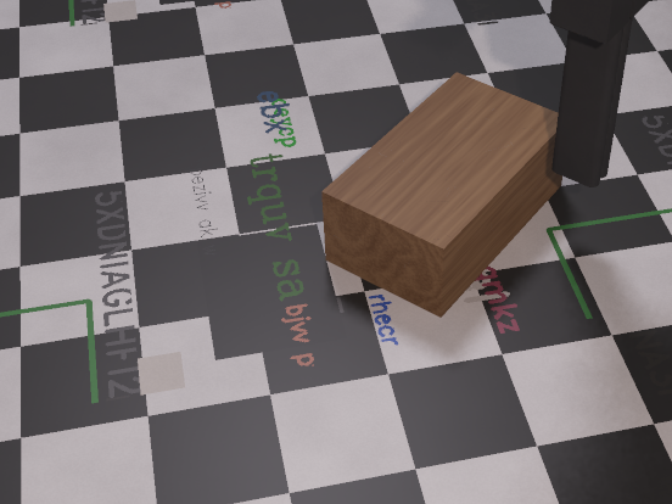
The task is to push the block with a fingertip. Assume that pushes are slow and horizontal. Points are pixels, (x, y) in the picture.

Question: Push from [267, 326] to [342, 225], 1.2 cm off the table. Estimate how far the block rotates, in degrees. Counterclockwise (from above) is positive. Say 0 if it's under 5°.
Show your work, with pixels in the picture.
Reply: In the picture, it goes mostly up.
The center of mass is at [449, 188]. Projected to the push's height, it's at [448, 199].
The push's line passes left of the center of mass.
Pushing up, left of the center of mass, turns it clockwise.
Answer: -8
